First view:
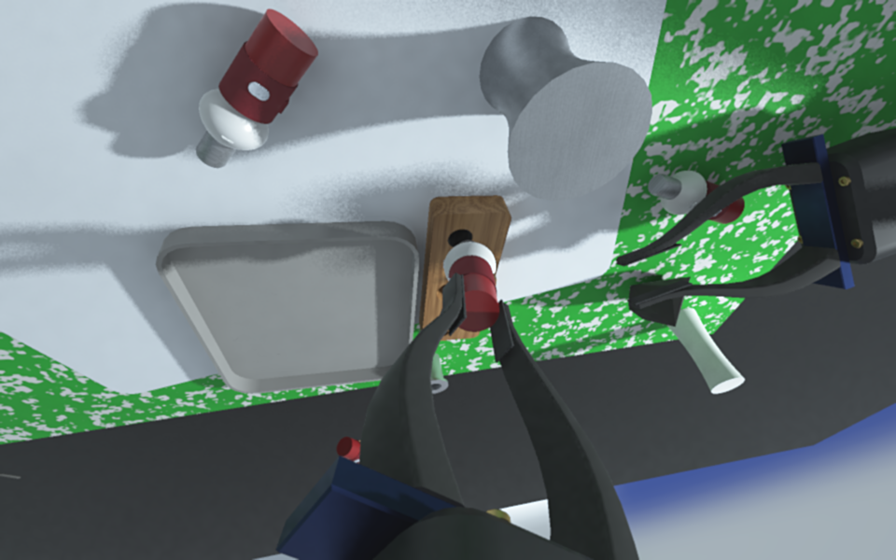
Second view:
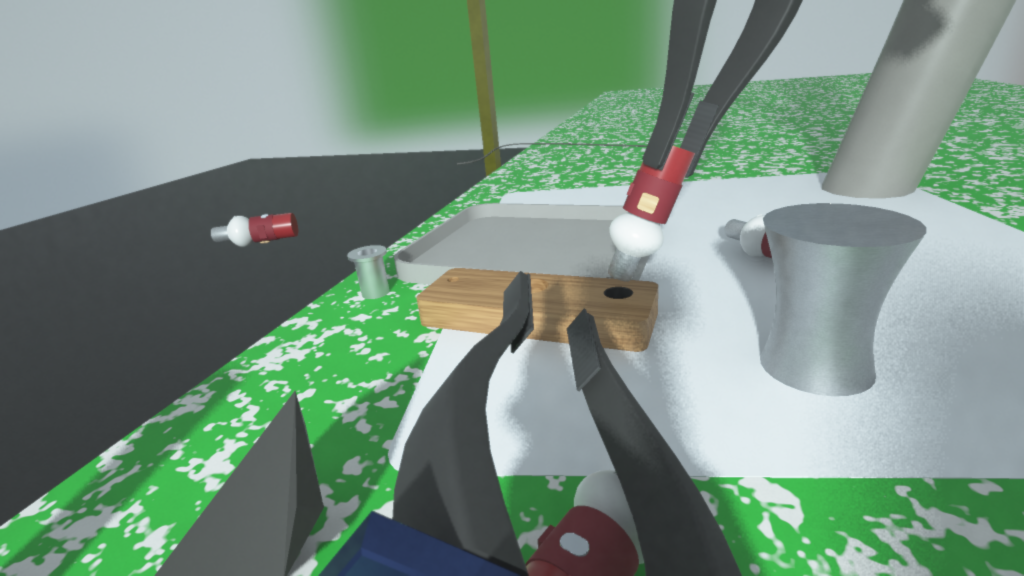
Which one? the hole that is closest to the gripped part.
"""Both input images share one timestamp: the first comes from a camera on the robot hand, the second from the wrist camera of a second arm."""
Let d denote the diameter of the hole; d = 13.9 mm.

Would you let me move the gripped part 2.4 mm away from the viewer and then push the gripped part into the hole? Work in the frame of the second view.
Not yet. Tilt the gripped part's tail end 22° to the left and 8° toward the viewer, pivoting on its tip. Then make that move, and guide it straight in.
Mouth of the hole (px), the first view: (460, 238)
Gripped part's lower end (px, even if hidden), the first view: (467, 249)
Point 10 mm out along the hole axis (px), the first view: (463, 250)
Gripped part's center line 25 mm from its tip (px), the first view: (470, 268)
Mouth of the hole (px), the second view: (618, 292)
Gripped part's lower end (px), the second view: (618, 276)
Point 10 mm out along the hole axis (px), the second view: (618, 274)
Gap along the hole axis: 9.9 mm
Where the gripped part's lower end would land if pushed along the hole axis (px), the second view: (618, 294)
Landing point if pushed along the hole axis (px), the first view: (464, 237)
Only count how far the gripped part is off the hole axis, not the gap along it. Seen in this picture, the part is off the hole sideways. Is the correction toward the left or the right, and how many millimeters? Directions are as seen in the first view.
Toward the left, 2.4 mm
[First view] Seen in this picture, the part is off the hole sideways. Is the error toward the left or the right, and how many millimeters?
Toward the right, 2.4 mm
